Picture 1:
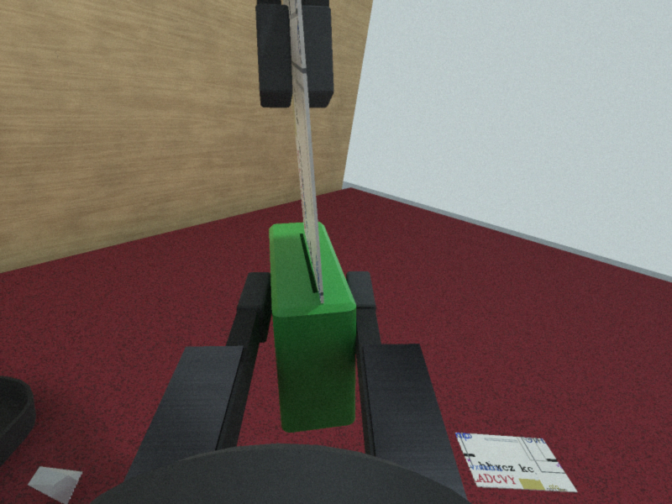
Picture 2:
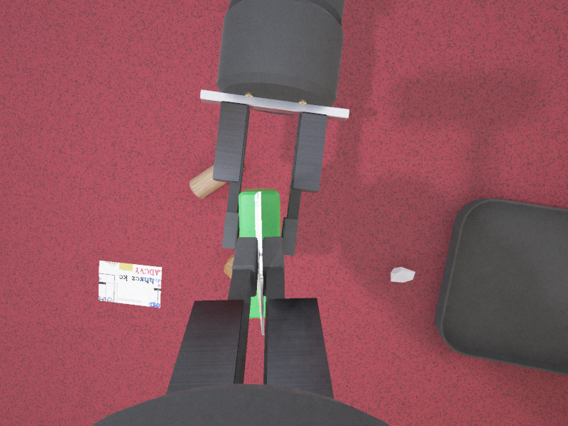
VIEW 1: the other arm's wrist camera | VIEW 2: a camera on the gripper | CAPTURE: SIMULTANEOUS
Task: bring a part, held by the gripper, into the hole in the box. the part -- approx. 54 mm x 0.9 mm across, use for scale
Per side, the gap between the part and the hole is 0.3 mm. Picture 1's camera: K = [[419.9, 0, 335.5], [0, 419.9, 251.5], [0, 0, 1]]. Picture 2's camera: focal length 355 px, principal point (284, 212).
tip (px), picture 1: (312, 261)
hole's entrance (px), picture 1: (307, 258)
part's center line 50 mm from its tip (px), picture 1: (300, 115)
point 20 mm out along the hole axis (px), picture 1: (305, 206)
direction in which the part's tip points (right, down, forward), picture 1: [0.05, 0.88, 0.46]
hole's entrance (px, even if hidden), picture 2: (258, 251)
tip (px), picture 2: (256, 239)
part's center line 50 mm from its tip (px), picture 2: (258, 250)
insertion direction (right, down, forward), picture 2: [-0.05, -0.11, 0.99]
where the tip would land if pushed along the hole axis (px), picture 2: (256, 238)
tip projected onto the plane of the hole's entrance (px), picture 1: (312, 266)
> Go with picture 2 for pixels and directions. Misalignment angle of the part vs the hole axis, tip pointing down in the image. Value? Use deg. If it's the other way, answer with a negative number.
4.4
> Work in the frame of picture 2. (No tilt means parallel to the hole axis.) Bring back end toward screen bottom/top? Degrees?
Toward screen bottom, 4.4°
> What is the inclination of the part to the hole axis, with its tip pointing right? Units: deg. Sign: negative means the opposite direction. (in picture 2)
-2.9
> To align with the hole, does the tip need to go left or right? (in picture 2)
right
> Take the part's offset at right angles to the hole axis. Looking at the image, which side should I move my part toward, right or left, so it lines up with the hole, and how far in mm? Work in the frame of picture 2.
Right, 1.4 mm
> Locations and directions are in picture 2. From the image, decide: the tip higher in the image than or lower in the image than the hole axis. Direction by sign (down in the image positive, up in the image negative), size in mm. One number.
-7.8
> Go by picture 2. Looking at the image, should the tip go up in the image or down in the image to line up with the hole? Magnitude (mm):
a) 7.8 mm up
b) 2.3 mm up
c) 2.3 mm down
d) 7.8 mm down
d
